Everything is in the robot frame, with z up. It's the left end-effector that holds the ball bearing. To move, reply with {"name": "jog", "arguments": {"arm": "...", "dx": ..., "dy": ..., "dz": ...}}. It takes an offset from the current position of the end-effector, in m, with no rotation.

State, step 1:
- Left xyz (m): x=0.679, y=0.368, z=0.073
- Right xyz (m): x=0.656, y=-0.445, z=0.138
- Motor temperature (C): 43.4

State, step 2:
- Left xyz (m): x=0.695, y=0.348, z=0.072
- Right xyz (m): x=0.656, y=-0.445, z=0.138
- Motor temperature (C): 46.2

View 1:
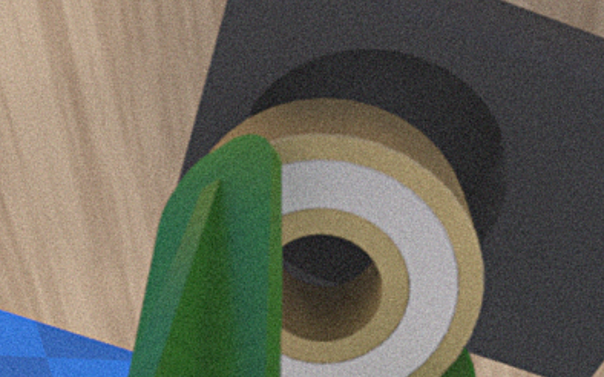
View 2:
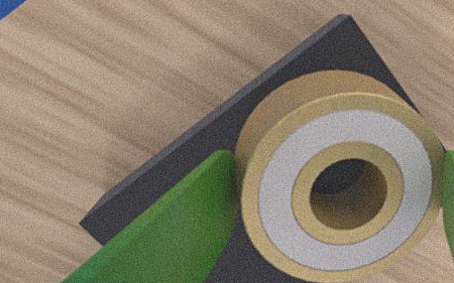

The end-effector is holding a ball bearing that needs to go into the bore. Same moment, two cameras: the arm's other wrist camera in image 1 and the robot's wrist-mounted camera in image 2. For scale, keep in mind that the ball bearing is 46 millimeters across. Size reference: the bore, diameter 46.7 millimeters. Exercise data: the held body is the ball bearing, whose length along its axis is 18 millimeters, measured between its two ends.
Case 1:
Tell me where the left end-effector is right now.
x=0.695, y=0.348, z=0.072
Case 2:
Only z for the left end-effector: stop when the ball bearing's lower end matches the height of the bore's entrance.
{"name": "jog", "arguments": {"arm": "left", "dx": 0.000, "dy": 0.000, "dz": -0.013}}
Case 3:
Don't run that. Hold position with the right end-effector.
{"name": "jog", "arguments": {"arm": "right", "dx": 0.000, "dy": 0.000, "dz": 0.000}}
